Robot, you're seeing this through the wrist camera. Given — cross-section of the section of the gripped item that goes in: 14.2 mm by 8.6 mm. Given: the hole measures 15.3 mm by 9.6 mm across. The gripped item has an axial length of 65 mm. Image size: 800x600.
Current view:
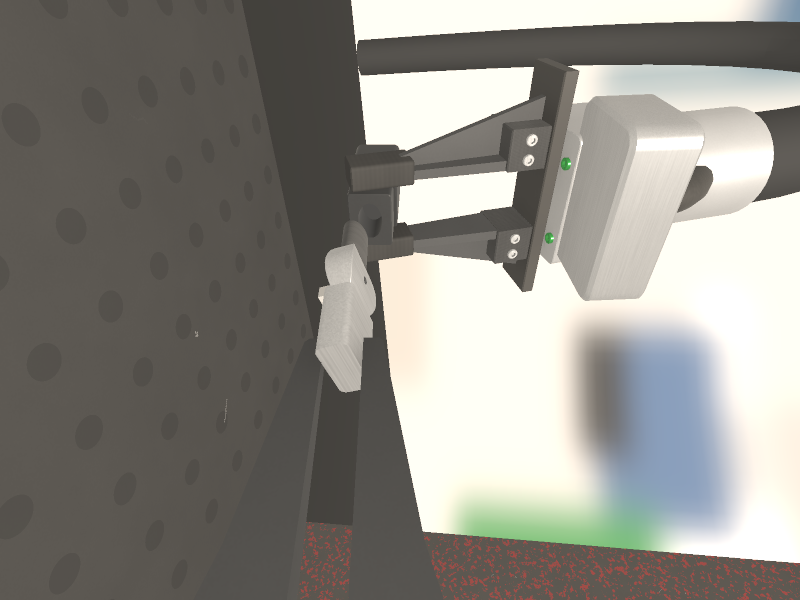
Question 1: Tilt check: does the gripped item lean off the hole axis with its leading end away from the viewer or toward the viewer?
Toward

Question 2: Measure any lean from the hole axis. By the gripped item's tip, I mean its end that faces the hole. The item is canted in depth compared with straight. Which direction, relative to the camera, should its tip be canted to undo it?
Away from the camera

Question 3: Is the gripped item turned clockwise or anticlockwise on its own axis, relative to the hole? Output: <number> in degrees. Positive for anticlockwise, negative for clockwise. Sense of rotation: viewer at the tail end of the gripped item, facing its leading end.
+16

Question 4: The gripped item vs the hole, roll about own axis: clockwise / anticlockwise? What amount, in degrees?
16° anticlockwise

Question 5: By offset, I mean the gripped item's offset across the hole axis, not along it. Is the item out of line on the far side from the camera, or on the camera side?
On the far side from the camera, 2 mm.

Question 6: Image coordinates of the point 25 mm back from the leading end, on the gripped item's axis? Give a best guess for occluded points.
[352, 277]

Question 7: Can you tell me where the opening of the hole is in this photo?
[370, 221]

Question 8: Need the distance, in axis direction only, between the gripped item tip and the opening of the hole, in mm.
10

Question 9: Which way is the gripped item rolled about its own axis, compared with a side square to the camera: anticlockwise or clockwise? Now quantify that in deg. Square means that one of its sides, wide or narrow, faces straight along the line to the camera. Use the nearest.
24° anticlockwise

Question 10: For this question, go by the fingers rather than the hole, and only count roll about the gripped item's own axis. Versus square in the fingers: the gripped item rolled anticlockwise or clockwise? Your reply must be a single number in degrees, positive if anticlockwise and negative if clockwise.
+16

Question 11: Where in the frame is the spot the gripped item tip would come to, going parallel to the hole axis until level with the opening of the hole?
[358, 221]

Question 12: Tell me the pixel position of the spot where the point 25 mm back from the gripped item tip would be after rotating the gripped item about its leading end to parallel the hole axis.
[347, 271]

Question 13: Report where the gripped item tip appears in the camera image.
[355, 234]

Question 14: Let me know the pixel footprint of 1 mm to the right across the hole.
2.5

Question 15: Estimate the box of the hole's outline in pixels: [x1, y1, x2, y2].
[358, 203, 382, 237]
